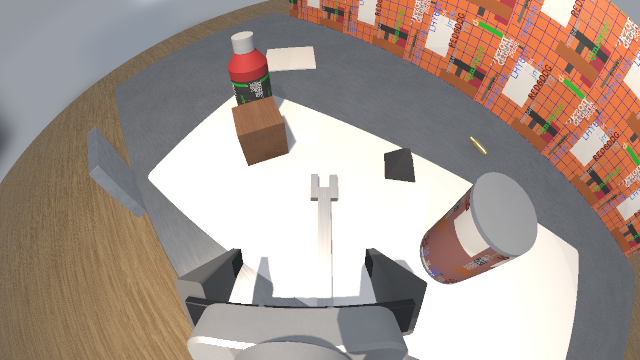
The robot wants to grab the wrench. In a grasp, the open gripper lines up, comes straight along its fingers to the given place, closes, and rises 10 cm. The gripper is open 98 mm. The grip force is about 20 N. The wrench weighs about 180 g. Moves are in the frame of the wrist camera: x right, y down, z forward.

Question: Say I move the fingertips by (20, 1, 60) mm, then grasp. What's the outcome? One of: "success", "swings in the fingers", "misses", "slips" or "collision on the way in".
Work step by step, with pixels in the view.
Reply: Open fingertips: (278, 240) and (373, 238)
Their height above the table: 10 mm
Way in: clear.
The fingers overlap it by 4 mm from their tips.
Width at the pads: 13 mm
Once gripped, the pads press on it head-on.
Weight: about 180 g
Center of mass: (324, 236)
The pads can hold that.
Answer: success
